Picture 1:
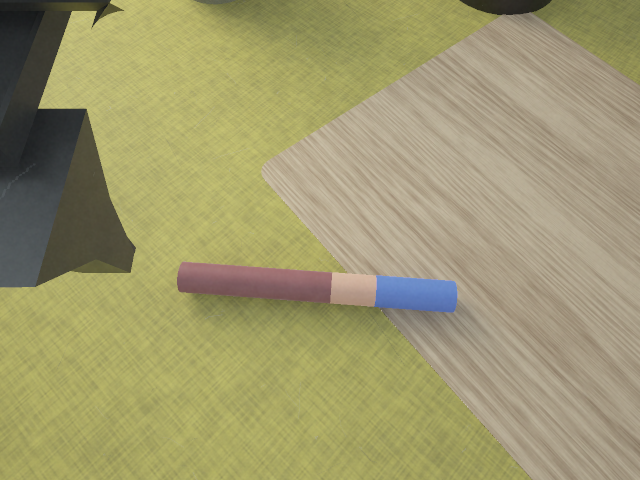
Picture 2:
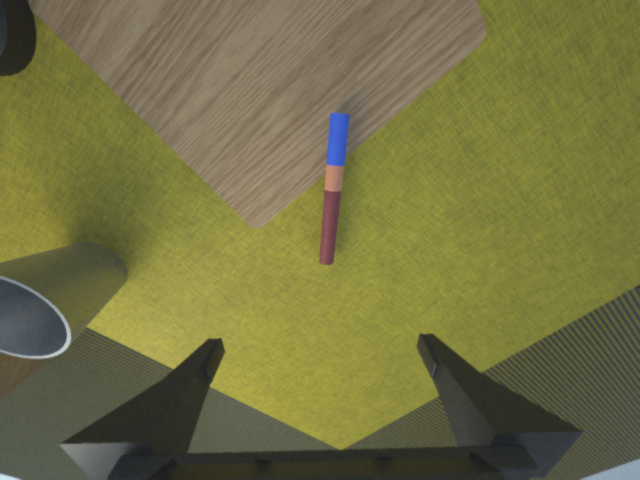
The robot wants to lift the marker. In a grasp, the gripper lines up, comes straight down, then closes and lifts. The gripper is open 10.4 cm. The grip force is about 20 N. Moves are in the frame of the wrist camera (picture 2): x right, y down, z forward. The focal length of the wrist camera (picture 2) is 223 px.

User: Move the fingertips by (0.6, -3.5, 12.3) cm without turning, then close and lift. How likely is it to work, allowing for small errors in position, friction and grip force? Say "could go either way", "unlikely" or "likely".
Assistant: likely
